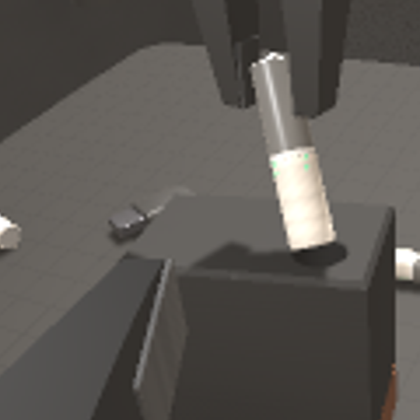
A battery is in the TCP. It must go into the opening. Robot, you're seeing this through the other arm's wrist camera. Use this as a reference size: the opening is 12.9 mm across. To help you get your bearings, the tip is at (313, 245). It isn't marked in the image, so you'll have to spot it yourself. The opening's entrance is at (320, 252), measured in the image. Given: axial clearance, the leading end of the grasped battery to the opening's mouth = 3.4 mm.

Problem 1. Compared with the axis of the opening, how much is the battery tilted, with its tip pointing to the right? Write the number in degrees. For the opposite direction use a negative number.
+10
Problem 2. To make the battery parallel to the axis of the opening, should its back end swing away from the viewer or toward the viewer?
Toward
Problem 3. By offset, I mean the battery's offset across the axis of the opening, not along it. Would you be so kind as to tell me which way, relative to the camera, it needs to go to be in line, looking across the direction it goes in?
Away from the camera
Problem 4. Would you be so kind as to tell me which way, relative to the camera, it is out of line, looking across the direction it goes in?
Toward the camera
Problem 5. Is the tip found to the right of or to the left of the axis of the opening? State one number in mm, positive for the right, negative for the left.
-1.5
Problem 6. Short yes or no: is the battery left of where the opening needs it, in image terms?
Yes
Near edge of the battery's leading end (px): (311, 246)
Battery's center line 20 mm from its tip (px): (294, 161)
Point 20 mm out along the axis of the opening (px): (315, 174)
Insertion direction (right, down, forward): [0.02, 0.87, 0.49]
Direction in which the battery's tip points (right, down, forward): [0.22, 0.97, 0.04]
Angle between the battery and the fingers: 28°
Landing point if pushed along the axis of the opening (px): (314, 258)
